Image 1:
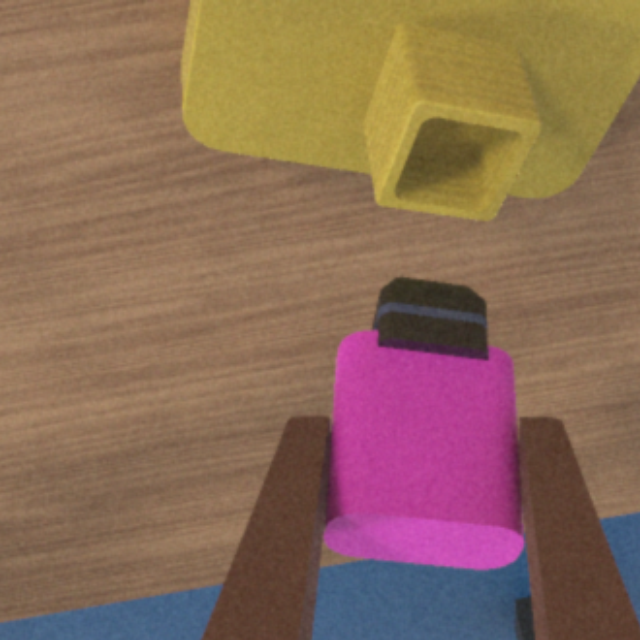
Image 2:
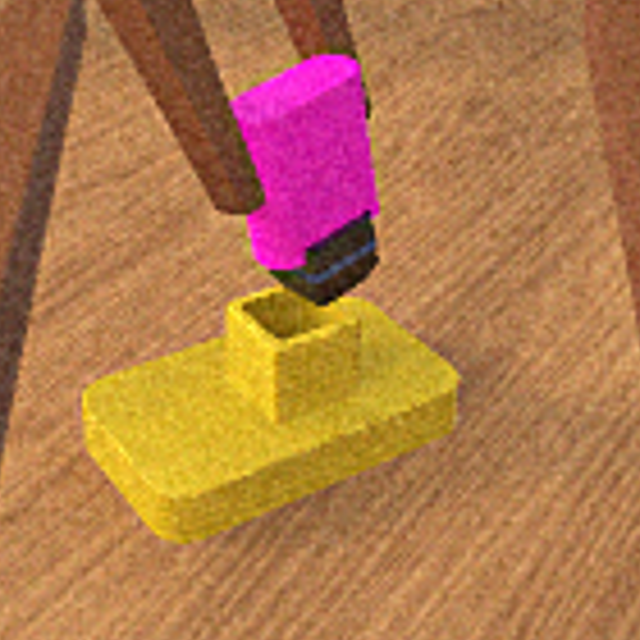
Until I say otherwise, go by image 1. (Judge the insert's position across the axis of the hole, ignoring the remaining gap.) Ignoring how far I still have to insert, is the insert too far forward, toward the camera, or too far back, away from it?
It's too far back.

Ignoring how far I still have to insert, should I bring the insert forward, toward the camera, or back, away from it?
I should bring it forward.

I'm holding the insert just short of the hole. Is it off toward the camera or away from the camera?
It's off away from the camera.

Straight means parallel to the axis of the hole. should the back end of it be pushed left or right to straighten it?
right

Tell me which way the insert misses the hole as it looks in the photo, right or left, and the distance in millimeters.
Left, 10 millimeters

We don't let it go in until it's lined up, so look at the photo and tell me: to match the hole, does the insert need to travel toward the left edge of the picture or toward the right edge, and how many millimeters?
Toward the right edge, 10 mm

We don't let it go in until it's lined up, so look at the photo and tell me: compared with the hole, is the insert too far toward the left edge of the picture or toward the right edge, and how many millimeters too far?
Toward the left edge, 10 mm

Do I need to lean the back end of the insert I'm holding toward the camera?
No.

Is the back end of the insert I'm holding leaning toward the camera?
Yes.

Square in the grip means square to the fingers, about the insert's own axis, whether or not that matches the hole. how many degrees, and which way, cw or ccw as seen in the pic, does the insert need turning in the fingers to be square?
10.7° ccw

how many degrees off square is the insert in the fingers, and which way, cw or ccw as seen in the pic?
10.7° cw

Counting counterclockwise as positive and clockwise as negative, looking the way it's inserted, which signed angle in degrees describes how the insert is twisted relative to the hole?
8.0°

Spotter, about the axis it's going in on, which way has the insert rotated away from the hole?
Counterclockwise
